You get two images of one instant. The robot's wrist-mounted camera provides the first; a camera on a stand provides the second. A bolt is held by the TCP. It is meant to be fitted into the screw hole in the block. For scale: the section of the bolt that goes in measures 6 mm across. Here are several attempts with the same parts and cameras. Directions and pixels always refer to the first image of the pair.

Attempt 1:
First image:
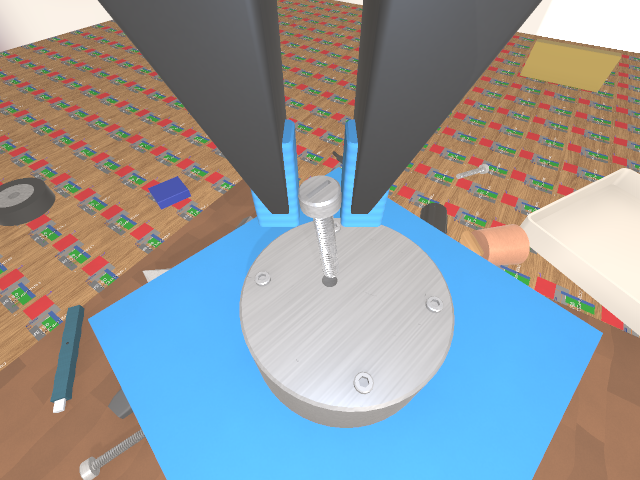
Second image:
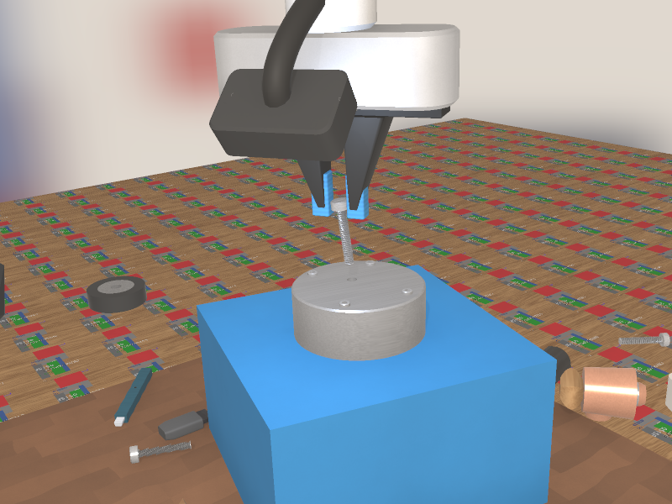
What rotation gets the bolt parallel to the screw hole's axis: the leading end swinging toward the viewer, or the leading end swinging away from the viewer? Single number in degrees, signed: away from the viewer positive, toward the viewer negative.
-3
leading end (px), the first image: (331, 271)
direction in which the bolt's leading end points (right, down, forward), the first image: [0.11, 0.60, 0.79]

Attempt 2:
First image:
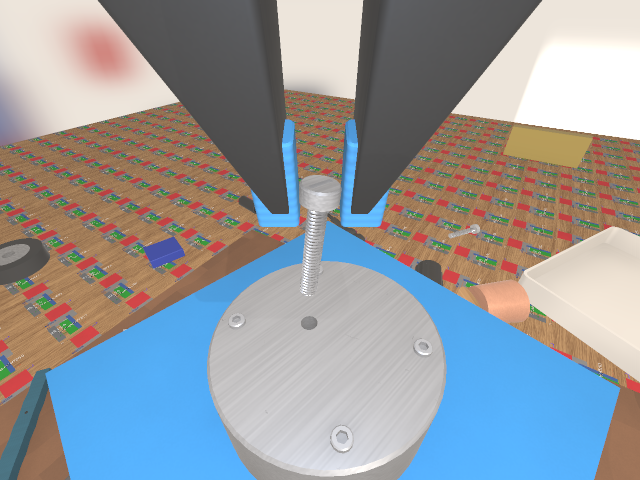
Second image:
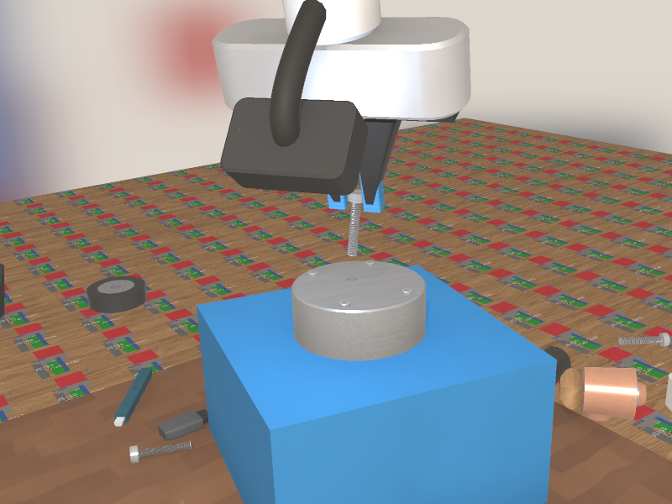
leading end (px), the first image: (308, 290)
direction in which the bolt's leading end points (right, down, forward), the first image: [-0.11, 0.79, 0.60]

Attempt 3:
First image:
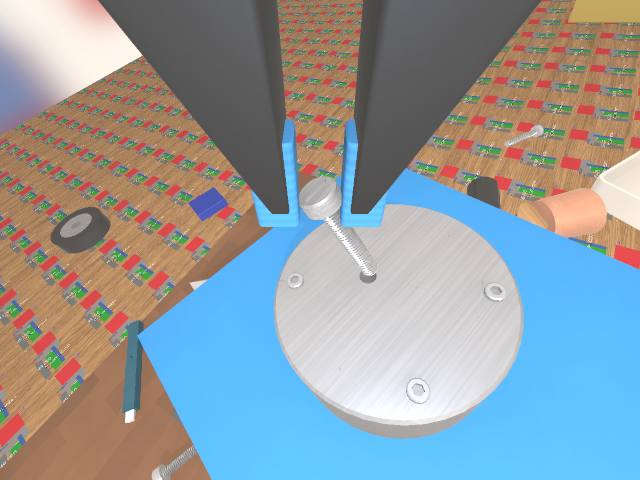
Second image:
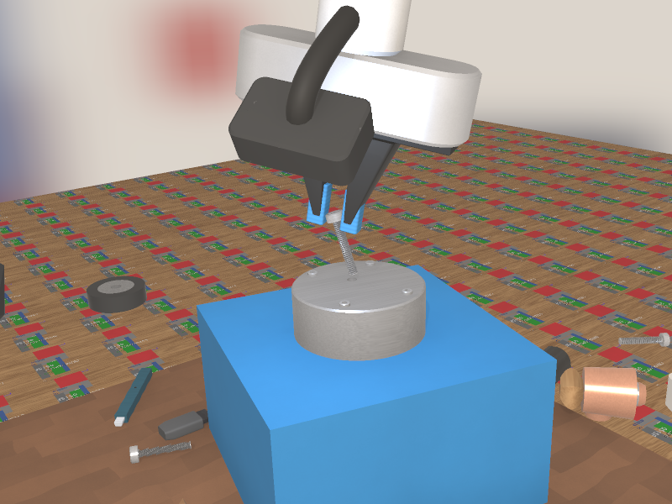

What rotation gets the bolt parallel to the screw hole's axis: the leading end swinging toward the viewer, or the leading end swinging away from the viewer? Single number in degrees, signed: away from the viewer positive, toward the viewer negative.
1
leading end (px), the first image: (370, 269)
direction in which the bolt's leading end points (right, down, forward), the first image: [0.47, 0.57, 0.68]

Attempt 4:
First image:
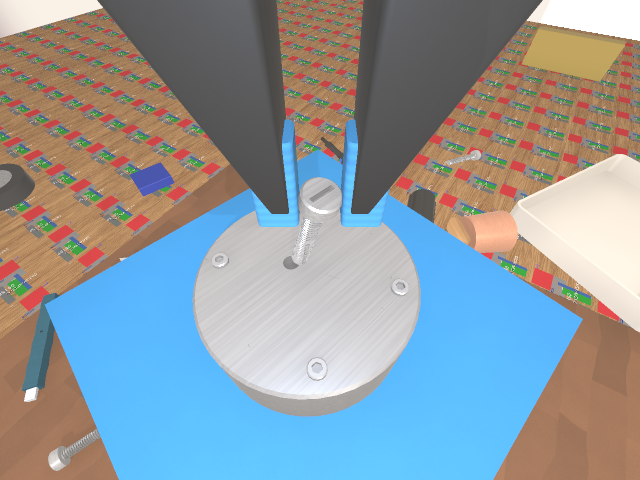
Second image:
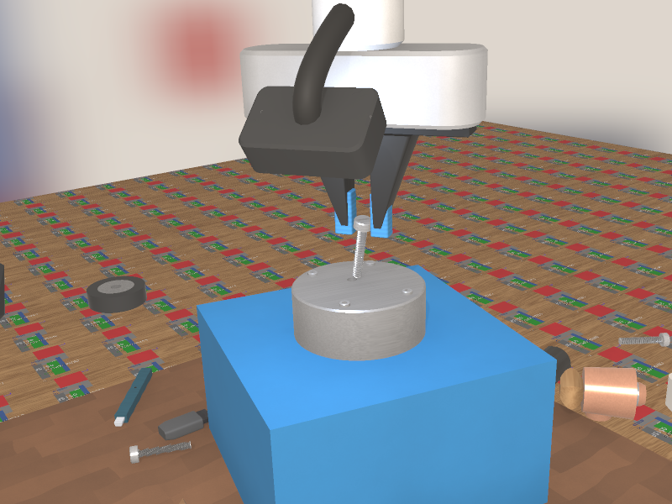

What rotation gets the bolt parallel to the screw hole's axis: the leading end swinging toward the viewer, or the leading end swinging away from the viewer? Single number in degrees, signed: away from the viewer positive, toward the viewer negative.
-12
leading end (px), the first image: (299, 257)
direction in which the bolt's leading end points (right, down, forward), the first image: [-0.20, 0.45, 0.87]

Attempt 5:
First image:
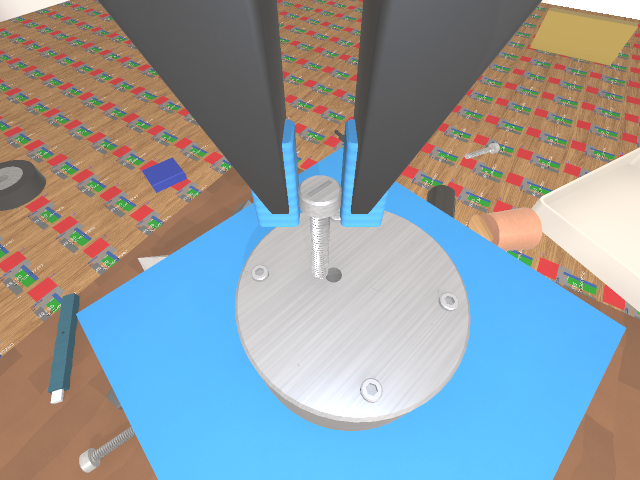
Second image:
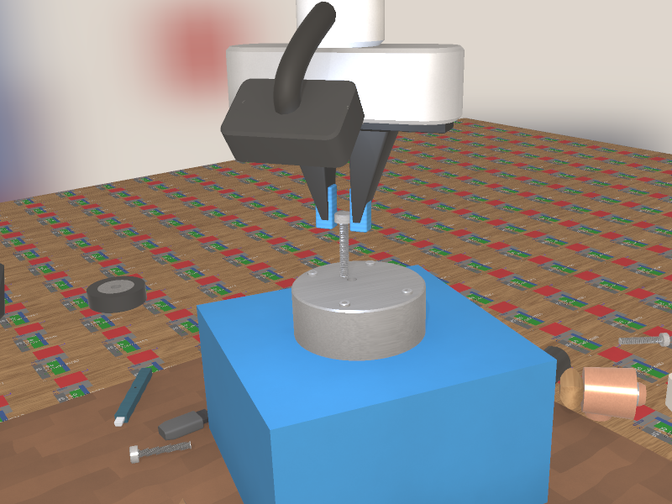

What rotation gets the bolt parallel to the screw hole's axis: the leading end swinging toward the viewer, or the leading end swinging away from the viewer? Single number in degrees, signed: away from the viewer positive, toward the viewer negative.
2
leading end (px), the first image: (319, 272)
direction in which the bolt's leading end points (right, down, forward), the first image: [0.00, 0.62, 0.79]

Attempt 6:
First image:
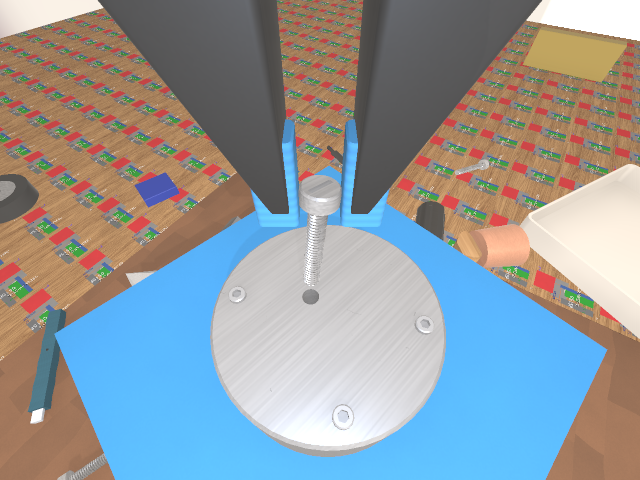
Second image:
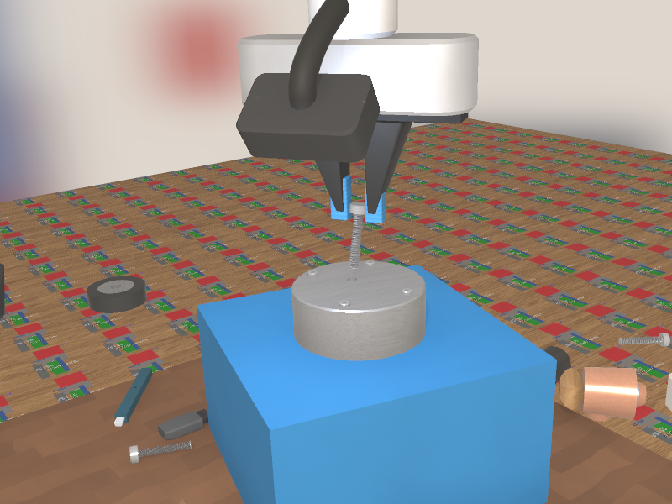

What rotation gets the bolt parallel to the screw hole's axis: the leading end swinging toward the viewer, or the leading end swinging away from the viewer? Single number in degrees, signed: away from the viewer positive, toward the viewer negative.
5
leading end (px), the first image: (311, 279)
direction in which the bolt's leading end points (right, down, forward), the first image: [-0.08, 0.69, 0.72]
